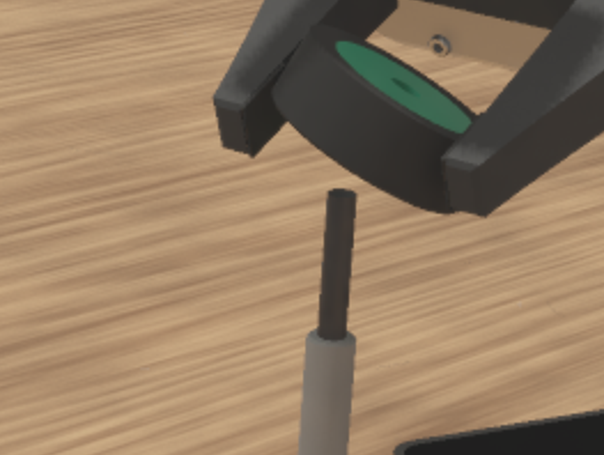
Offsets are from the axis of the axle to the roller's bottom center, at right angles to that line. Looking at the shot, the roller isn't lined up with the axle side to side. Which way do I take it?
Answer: Left
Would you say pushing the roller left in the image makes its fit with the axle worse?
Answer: No
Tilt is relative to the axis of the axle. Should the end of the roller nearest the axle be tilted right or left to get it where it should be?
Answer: right
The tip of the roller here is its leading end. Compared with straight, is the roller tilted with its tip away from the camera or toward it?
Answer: It's tilted with its tip toward the camera.
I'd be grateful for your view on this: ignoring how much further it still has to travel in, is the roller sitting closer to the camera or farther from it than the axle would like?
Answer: closer
